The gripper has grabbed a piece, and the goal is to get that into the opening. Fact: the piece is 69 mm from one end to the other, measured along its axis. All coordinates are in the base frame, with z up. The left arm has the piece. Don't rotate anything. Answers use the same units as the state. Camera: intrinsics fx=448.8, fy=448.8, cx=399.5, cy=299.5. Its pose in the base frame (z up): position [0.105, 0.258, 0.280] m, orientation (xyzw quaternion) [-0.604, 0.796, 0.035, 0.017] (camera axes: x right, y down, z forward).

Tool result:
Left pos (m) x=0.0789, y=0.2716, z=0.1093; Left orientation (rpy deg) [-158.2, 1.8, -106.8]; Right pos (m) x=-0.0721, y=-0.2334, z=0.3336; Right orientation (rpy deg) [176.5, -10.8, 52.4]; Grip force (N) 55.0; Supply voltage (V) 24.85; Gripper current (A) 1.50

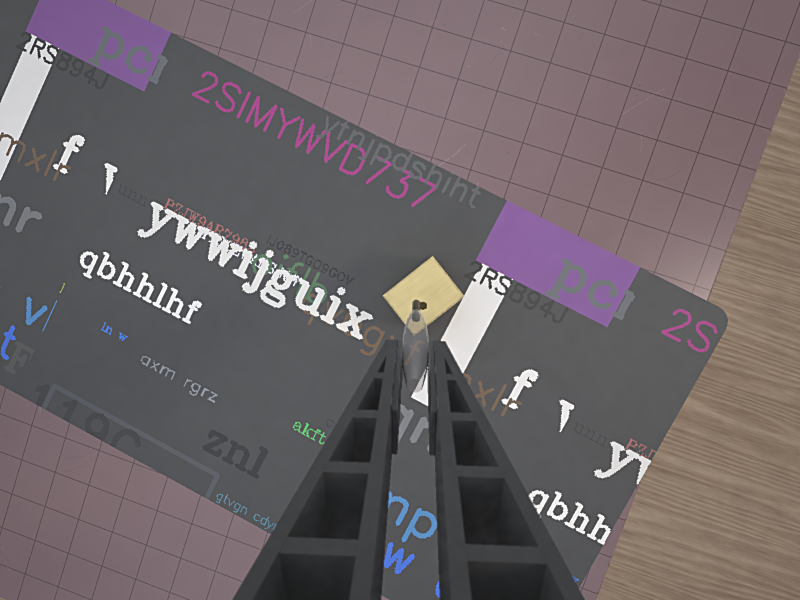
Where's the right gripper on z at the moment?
0.3336

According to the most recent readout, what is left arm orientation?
[-158.2, 1.8, -106.8]

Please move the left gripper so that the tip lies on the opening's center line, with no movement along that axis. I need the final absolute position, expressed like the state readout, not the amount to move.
x=0.0761, y=0.2694, z=0.1093
